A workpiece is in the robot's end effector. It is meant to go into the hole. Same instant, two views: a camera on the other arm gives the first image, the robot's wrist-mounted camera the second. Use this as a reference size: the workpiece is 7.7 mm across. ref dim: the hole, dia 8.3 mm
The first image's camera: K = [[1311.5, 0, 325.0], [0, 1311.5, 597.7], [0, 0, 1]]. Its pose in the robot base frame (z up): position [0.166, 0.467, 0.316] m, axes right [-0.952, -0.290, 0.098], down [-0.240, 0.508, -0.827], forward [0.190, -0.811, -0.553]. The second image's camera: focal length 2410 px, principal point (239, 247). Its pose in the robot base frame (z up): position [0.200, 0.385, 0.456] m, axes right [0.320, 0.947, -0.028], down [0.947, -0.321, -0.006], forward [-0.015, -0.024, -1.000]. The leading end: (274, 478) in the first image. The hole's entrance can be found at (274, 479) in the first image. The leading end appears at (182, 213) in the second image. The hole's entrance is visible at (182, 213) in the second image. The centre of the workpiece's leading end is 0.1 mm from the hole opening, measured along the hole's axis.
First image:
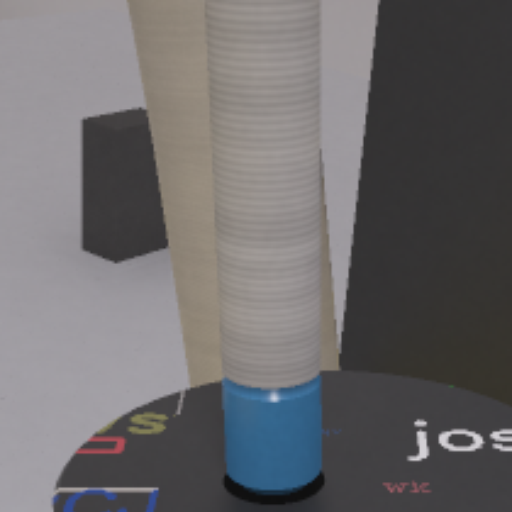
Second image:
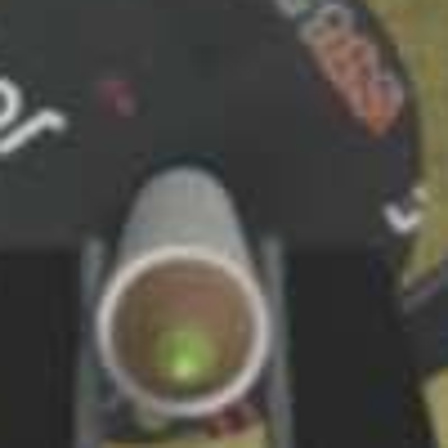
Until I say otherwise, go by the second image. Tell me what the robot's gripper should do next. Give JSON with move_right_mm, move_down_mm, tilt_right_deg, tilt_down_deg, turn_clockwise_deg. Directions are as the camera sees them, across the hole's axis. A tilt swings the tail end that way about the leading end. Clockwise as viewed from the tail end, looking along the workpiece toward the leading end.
{"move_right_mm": 0.0, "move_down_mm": 0.0, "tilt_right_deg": 0, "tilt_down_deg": 0, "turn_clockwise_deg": 0}
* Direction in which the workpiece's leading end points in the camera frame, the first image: [0.00, 0.84, 0.55]
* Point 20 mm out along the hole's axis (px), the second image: (182, 231)
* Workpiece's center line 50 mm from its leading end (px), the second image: (182, 267)
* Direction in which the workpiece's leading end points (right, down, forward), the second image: [-0.02, -0.08, 1.00]
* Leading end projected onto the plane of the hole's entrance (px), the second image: (182, 213)
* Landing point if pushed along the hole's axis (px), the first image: (274, 479)
